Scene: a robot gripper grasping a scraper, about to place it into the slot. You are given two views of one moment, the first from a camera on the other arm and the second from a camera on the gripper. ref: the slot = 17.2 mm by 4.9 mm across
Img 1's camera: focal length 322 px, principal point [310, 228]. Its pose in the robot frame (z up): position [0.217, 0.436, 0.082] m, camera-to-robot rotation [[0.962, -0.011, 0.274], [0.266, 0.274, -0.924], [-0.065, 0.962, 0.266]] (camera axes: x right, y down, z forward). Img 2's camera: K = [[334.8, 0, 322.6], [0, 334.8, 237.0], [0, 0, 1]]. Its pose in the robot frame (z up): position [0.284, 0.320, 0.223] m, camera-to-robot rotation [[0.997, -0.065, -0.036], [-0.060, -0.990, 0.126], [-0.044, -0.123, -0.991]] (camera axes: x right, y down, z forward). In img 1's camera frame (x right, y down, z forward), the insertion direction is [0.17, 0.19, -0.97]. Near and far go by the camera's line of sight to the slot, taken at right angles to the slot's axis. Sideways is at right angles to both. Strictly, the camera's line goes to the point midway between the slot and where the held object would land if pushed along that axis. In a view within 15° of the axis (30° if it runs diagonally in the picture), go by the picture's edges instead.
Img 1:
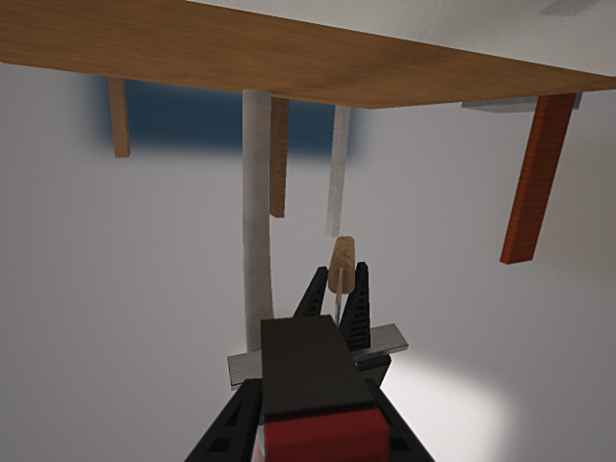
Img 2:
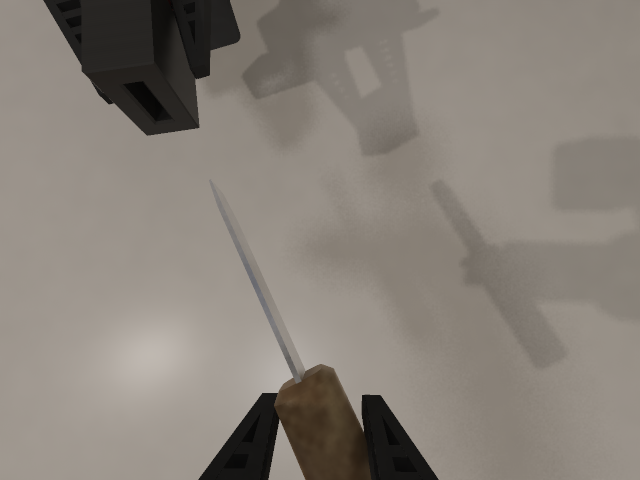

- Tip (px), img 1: [335, 326]
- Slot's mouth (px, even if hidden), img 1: [296, 370]
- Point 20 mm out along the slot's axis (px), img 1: [288, 330]
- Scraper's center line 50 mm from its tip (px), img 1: [341, 279]
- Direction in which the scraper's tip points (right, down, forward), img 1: [-0.13, 0.18, -0.98]
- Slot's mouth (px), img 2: [149, 105]
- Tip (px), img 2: [216, 187]
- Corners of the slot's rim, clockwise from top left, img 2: [122, 86], [142, 83], [172, 121], [156, 123]
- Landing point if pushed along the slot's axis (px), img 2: [206, 83]
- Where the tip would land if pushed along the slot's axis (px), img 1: [362, 381]
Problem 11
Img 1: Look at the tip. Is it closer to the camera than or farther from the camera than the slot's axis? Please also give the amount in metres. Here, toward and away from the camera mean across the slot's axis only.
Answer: Farther, 0.010 m
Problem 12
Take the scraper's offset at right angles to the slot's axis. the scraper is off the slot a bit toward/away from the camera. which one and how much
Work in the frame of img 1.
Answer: away, 10 mm
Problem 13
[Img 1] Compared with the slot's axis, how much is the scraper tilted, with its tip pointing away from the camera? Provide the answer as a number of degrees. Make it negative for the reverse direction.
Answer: -6
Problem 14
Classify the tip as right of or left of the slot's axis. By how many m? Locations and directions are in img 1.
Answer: Right, 0.015 m
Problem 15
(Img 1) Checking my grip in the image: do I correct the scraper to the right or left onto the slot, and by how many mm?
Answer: Left, 15 mm
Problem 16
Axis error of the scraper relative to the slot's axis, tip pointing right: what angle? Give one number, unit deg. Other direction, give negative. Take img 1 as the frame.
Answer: -16
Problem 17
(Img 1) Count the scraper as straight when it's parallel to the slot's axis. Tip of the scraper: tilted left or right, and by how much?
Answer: Left by 16°
